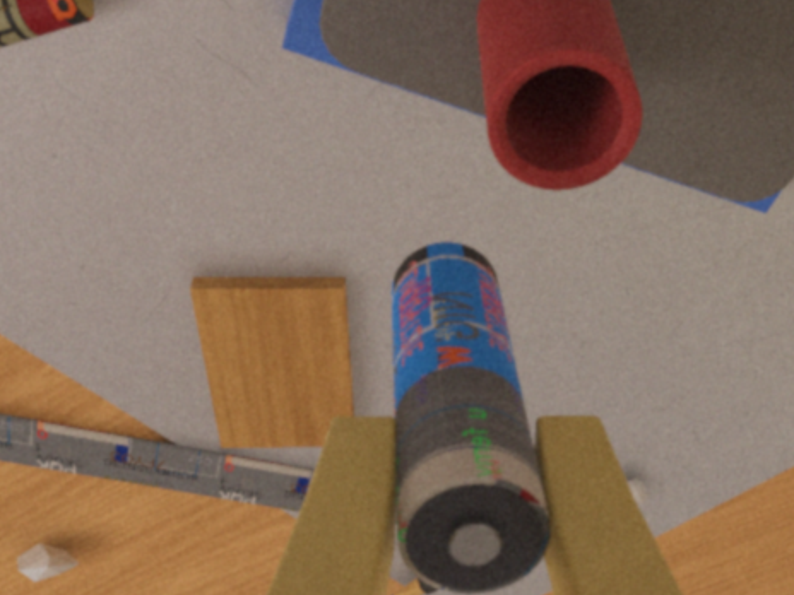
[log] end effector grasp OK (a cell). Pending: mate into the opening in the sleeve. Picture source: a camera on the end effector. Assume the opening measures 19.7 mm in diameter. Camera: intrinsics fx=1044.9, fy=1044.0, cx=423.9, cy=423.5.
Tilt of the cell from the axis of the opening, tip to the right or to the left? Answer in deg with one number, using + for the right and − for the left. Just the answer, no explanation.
-3
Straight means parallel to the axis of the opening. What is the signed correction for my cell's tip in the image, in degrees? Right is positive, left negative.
3°
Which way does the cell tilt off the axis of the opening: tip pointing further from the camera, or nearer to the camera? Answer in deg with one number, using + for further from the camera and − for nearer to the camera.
11
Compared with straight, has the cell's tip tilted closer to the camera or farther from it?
Farther from the camera.
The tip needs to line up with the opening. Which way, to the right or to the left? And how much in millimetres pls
Right, 23 mm
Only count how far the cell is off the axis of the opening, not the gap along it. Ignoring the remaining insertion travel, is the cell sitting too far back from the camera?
Yes.
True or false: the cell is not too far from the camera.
False
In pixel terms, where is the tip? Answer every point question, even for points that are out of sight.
(445, 290)
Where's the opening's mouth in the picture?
(564, 124)
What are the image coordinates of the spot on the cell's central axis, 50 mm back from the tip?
(465, 464)
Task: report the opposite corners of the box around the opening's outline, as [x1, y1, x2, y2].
[505, 69, 623, 176]
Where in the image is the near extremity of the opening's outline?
(561, 70)
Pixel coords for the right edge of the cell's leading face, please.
(498, 282)
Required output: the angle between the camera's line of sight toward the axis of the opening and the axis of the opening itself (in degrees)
30°
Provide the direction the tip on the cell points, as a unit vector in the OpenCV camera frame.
[-0.04, -0.56, 0.83]
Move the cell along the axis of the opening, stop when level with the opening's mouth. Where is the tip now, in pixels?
(443, 231)
